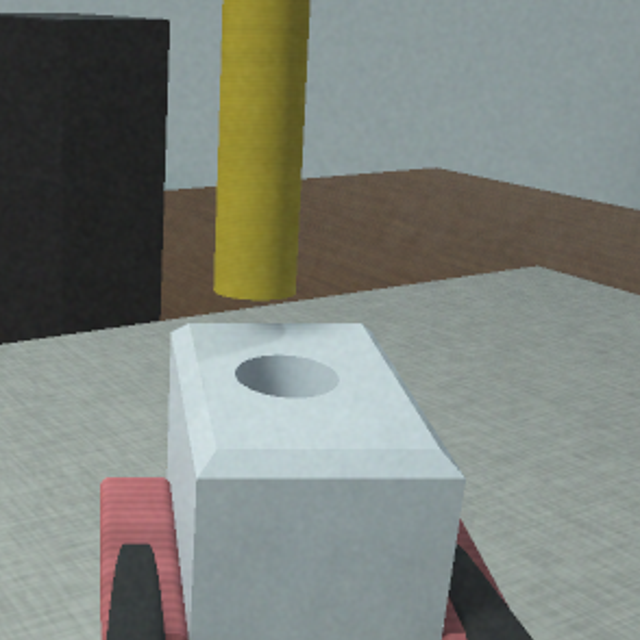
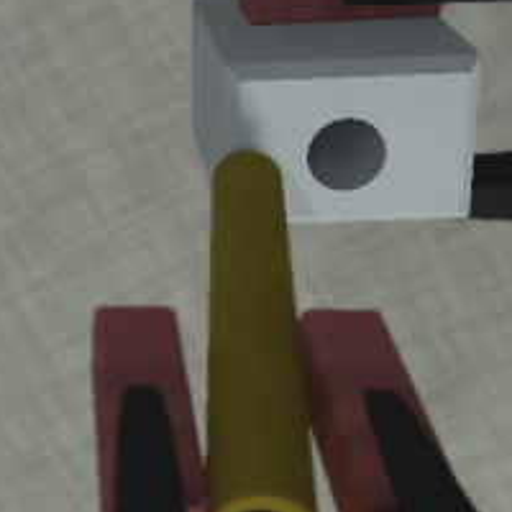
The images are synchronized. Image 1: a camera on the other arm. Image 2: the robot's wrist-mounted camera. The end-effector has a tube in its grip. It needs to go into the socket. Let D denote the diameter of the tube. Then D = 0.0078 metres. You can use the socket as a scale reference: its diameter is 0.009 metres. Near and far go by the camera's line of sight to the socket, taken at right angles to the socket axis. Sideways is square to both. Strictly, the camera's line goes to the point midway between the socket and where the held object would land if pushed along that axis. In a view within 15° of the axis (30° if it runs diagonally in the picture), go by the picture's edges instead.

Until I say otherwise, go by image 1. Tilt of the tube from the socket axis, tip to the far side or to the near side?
Near side
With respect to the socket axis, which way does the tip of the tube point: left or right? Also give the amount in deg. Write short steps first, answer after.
Tip at (254, 291)
20 mm back along its center line: (263, 78)
If it were straight, that would be at (267, 81)
The difference has a component of 5.0 px left
At about 11.19 px/mm, that's 5.0 / 11.19 = 0.4 mm
Its tail end leans asin(0.4 / 20) = 1° that way, so its tip points right
Answer: 1° right
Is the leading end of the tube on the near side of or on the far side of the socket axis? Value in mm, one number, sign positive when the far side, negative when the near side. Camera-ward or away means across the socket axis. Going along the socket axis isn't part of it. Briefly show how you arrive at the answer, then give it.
Image 1: tip at (254, 291), socket at (286, 375)
Image 2: tip at (247, 182), socket at (346, 155)
Let g be the gap along the axis, d the offset away from image 1's camera, and s the offset to the right in image 1
s ≈ -3.4 mm
In image 1 it looks 7.9 mm out along the axis: 0.91 g + 0.41 d + 0.01 s = 7.9
In image 2 it looks -2.8 mm out along the axis: 0.44 g - 0.58 d - 0.68 s = -2.8
Solving: g = 3.5 mm, d = 11.5 mm
Answer: 11.5
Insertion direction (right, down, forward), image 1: [0.00, 0.92, 0.38]
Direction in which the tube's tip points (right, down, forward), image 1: [0.00, 0.97, 0.25]
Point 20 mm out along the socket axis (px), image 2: (394, 232)
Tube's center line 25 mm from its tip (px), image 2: (251, 290)
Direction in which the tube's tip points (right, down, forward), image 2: [0.15, -0.32, 0.93]
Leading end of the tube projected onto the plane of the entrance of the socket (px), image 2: (242, 169)
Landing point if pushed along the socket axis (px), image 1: (252, 324)
